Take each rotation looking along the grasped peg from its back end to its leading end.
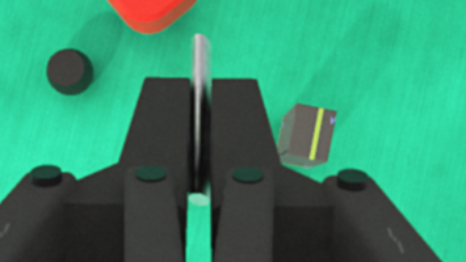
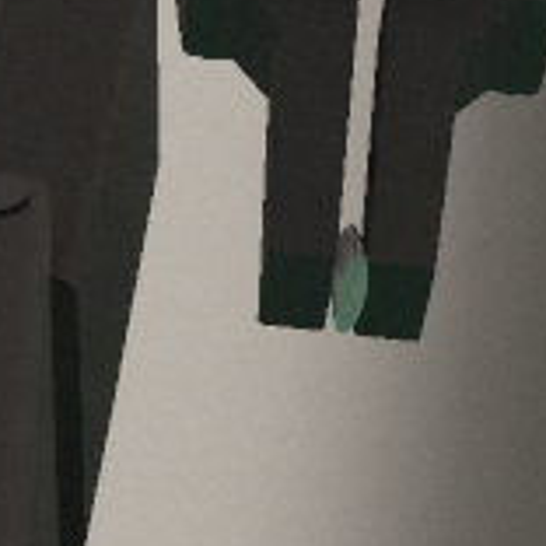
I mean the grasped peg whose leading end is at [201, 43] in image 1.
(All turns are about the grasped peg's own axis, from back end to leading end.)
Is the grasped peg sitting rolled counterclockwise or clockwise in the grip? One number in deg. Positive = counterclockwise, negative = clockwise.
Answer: 7.4
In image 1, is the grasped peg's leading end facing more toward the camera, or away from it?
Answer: Away
